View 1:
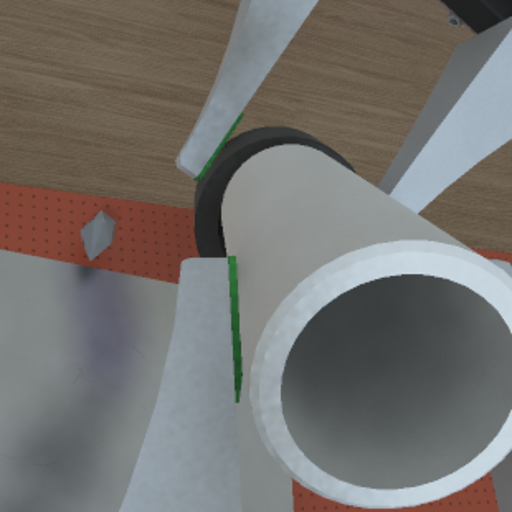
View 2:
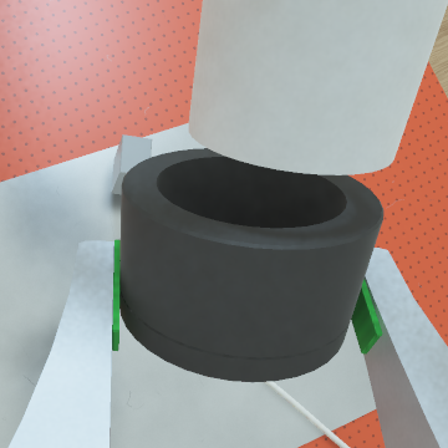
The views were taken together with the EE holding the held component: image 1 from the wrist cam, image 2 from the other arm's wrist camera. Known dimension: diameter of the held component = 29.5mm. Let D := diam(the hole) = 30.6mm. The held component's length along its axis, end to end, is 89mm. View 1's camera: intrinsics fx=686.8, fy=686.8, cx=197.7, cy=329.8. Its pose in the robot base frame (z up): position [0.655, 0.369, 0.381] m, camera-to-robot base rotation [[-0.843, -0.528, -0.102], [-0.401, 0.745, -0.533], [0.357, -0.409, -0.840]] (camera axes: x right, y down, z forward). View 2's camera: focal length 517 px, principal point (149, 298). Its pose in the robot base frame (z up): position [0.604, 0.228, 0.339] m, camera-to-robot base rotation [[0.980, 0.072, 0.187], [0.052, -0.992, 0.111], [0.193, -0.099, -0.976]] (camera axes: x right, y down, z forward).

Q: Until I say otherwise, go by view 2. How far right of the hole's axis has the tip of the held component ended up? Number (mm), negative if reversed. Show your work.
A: Tip at (288, 138), hole at (249, 187)
Gap along the axis ≈ 9.3 mm
Pushed straight in, it lands at (276, 197)
Its miss has a component of 28.4 px right
Scale that way ≈ 6.37 px/mm
Offset = 28.4 / 6.37 = 4.5 mm
So: 4.5
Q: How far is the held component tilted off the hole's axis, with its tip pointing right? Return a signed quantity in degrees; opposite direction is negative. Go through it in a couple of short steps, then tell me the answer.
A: Tip at (288, 138)
10 mm back along its center line: (304, 64)
If it were straight, that would be at (302, 64)
The difference has a component of 2.1 px right
At about 7.55 px/mm, that's 2.1 / 7.55 = 0.3 mm
Its back end leans asin(0.3 / 10) = 2° that way, so its tip points left
So: -2
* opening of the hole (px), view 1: (282, 227)
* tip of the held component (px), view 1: (288, 213)
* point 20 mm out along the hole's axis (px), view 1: (294, 250)
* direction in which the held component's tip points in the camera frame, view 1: [0.00, -0.35, 0.94]
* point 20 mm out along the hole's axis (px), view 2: (271, 52)
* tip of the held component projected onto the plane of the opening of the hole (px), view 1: (282, 204)
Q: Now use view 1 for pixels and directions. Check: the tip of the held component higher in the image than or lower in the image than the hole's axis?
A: higher
